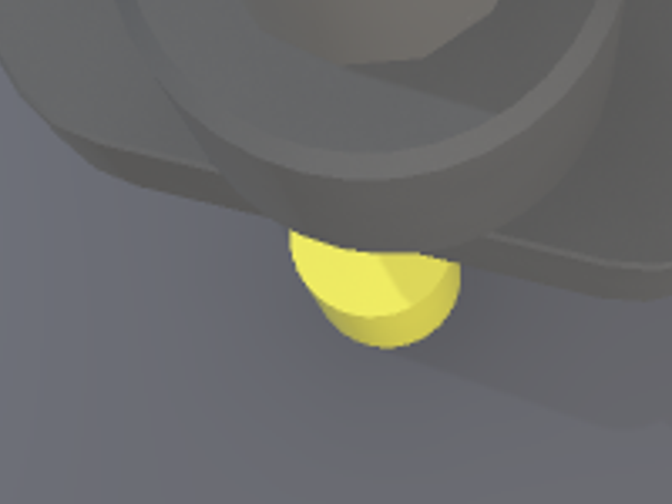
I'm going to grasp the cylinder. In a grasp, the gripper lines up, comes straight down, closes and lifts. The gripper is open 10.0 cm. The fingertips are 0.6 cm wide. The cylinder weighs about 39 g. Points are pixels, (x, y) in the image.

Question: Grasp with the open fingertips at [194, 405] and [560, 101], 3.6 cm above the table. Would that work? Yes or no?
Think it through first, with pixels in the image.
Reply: Way in: clear.
The fingers overlap it by 1.3 cm from their tips.
Width at the pads: 3.2 cm
Once gripped, the pads press on it head-on.
Weight: about 39 g
Center of mass: [379, 255], 0.1 cm horizontally from the middle of where it's gripped
The pads can hold that.
Answer: Yes
